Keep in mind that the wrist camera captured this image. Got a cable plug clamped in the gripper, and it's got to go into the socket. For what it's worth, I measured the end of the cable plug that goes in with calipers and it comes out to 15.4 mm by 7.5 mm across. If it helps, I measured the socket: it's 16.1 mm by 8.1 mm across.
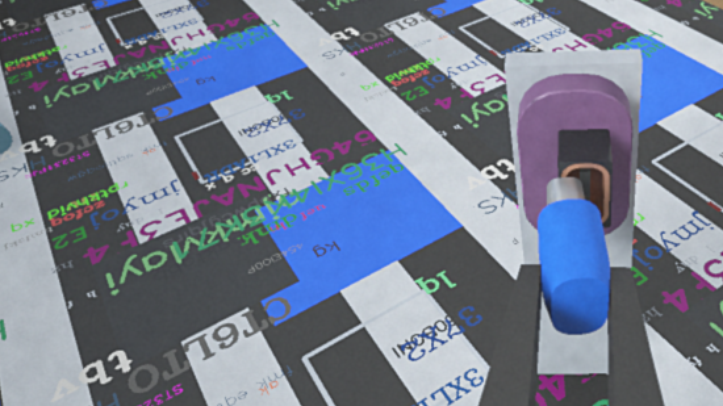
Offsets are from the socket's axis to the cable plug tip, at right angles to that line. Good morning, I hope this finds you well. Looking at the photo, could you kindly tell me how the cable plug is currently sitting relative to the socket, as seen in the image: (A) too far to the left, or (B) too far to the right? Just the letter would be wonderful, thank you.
A
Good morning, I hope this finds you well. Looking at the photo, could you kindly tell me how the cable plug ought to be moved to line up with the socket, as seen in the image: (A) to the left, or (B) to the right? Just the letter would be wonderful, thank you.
B
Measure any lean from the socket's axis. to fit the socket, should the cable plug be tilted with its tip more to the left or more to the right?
right
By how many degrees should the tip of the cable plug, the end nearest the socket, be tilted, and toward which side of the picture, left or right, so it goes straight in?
6° to the right
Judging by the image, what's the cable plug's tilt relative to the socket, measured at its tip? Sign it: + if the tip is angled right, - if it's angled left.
-6°
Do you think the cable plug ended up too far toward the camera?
No
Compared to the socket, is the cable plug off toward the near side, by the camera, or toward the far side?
Toward the far side, 2 mm.
